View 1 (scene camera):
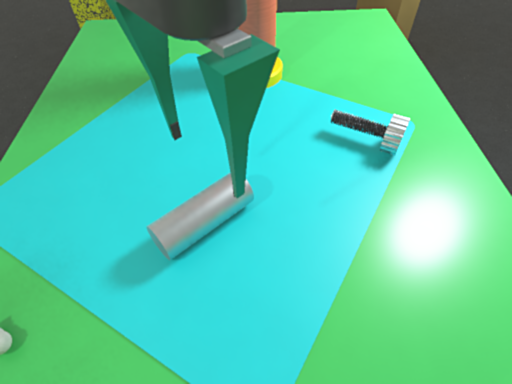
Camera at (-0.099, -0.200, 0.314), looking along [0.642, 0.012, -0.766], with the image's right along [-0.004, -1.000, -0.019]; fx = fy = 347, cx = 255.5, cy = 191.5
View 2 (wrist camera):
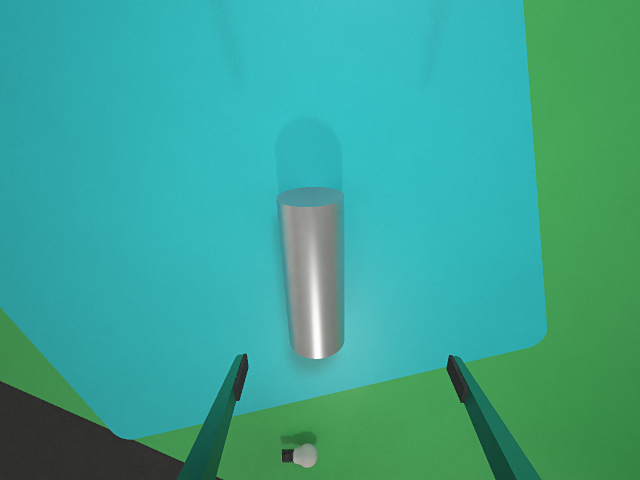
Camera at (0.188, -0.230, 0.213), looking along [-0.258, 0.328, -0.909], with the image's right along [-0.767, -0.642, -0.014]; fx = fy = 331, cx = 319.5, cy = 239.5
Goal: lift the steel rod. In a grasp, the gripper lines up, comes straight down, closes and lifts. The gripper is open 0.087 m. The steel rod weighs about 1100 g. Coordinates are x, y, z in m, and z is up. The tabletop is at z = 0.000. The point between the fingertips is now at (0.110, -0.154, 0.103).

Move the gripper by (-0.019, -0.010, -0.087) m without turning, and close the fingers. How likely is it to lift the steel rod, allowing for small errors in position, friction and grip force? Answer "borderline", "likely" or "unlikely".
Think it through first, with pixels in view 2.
Open fingertips: (306, 271) and (434, 271)
Their height above the table: 0.016 m
Way in: a finger hits the steel rod at (303, 284).
Answer: unlikely
